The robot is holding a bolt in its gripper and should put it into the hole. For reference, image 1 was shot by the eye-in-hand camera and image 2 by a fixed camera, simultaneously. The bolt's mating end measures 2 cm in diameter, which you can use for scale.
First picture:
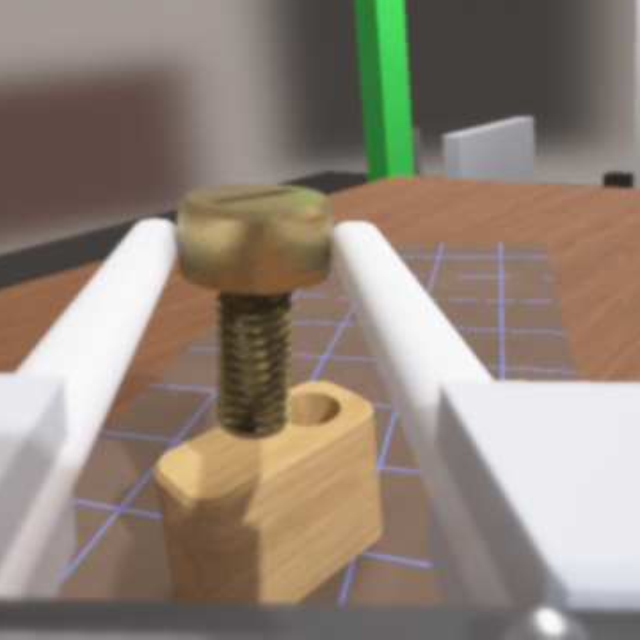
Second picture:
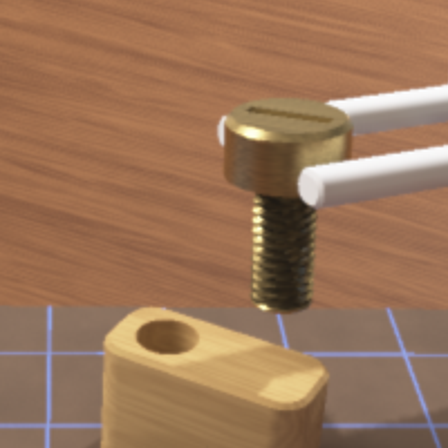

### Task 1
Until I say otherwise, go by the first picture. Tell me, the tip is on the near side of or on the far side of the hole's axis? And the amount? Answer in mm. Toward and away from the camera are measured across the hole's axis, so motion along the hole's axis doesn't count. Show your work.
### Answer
The first picture: tip at (253, 420), hole at (309, 408)
The second picture: tip at (281, 301), hole at (167, 336)
Let g be the gap along the axis, d the offset away from the first picture's camera, and s the offset to the right in the first picture
s ≈ -16.5 mm
In the first picture it looks -1.7 mm out along the axis: 0.87 g + 0.5 d + 0.02 s = -1.7
In the second picture it looks 34.8 mm across the axis (right is positive): -0.89 d - 0.46 s = 34.8
Solving: g = 16.0 mm, d = -30.6 mm
=> near side, 30.6 mm
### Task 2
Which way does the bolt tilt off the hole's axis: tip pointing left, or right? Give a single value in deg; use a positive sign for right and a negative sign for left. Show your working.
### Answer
Tip at (253, 420)
50 mm back along its center line: (254, 238)
If it were straight, that would be at (230, 239)
The difference has a component of 24.7 px right
At about 4.01 px/mm, that's 24.7 / 4.01 = 6.2 mm
Its tail end leans asin(6.2 / 50) = 7° that way, so its tip points left
=> -7
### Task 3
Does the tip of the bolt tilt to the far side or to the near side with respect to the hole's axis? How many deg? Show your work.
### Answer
Tip at (253, 420)
50 mm back along its center line: (254, 238)
If it were straight, that would be at (230, 239)
The difference has a component of 0.4 px to the near side
At about 1.01 px/mm, that's 0.4 / 1.01 = 0.4 mm
Its tail end leans asin(0.4 / 50) = 0° that way
=> 0°
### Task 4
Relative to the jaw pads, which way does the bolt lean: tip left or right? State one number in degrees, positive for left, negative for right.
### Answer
0
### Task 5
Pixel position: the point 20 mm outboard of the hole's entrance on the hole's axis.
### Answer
(302, 350)
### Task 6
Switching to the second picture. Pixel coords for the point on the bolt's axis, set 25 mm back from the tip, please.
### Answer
(284, 227)
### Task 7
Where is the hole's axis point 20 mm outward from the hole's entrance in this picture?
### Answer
(170, 283)
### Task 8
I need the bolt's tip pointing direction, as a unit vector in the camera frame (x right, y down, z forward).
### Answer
[-0.01, 0.91, 0.42]
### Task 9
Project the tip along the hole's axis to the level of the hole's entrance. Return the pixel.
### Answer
(276, 344)
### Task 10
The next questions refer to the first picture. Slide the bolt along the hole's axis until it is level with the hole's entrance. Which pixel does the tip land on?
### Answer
(259, 473)
